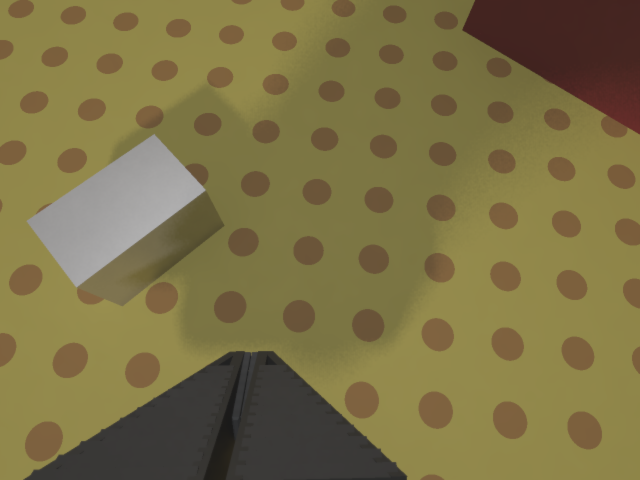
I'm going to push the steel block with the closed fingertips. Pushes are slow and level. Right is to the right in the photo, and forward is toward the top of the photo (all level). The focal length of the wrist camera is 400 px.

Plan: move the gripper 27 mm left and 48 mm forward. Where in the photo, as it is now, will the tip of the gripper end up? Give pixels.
(174, 201)

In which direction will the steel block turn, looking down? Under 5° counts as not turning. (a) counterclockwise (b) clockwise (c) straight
a

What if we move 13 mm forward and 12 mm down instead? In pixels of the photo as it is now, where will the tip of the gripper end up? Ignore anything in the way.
(259, 321)

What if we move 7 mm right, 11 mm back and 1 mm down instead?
(278, 406)

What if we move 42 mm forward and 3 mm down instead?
(261, 222)

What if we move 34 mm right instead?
(377, 362)

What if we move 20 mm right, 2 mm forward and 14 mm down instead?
(324, 357)

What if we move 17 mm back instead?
(248, 430)

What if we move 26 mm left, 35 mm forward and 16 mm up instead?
(151, 220)
